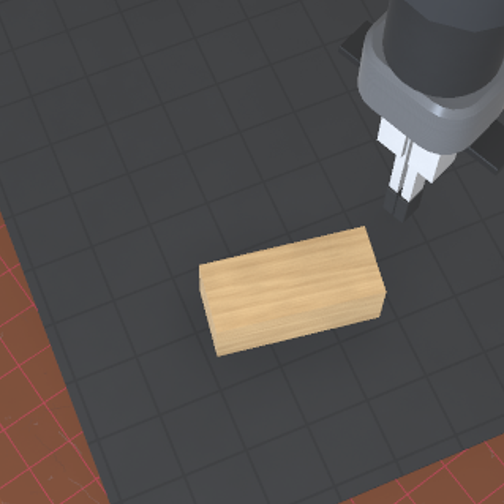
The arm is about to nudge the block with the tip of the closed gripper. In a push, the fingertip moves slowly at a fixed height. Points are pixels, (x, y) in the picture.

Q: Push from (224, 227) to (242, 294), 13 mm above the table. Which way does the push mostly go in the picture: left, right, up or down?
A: down

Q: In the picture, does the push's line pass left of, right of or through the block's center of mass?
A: Left of it

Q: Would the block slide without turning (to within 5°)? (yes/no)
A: no
